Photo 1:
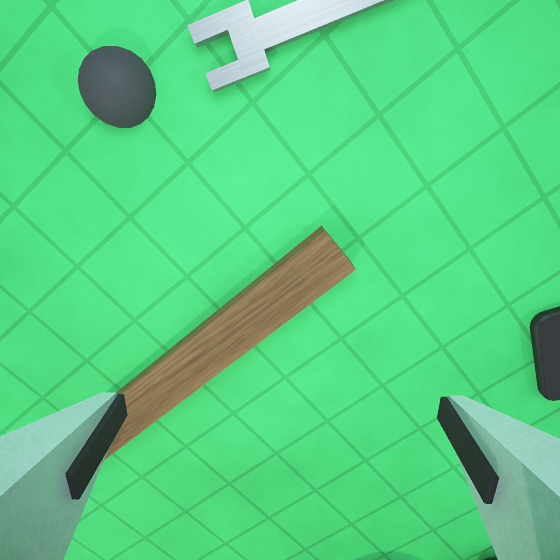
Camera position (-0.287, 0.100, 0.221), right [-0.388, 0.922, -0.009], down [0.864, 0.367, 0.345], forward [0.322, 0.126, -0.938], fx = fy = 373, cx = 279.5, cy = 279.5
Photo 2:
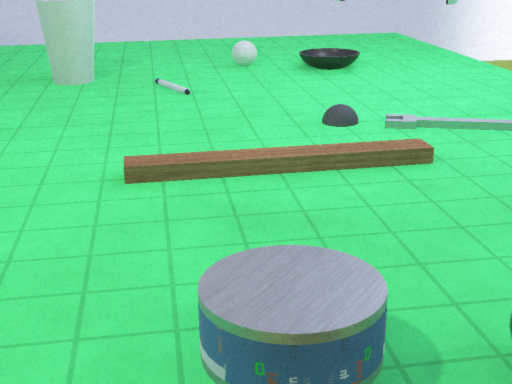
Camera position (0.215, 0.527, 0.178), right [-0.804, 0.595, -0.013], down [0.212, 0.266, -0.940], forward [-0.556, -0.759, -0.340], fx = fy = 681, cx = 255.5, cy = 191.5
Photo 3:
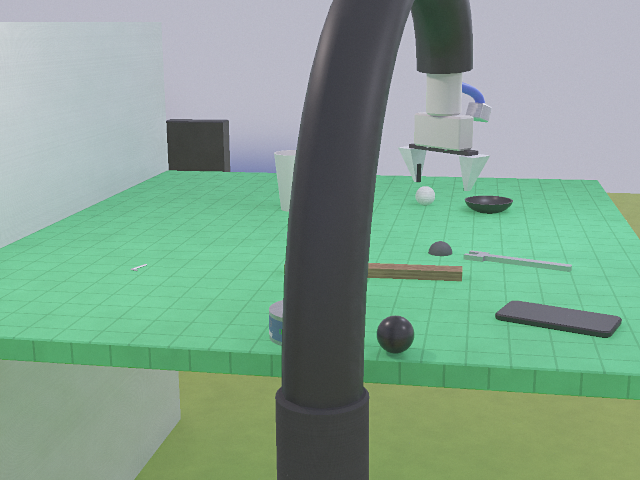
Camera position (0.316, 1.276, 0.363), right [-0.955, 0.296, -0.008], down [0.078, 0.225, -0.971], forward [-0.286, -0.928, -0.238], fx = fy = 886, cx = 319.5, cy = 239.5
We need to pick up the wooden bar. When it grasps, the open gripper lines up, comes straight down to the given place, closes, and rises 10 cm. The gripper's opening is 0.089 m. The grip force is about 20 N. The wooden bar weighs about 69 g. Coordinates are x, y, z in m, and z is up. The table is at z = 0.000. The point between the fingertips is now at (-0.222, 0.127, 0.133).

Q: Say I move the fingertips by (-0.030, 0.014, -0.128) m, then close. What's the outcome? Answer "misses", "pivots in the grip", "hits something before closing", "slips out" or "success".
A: slips out

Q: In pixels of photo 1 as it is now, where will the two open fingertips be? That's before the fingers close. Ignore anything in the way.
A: (249, 229) and (401, 230)

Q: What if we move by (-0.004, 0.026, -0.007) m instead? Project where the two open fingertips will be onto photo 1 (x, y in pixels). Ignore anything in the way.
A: (221, 406) and (510, 408)

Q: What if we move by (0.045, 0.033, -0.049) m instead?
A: (214, 430) and (407, 432)

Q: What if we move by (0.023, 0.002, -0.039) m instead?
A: (153, 385) and (373, 387)

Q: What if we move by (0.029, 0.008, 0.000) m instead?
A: (126, 481) and (410, 484)

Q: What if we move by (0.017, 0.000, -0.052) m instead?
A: (162, 355) and (369, 356)
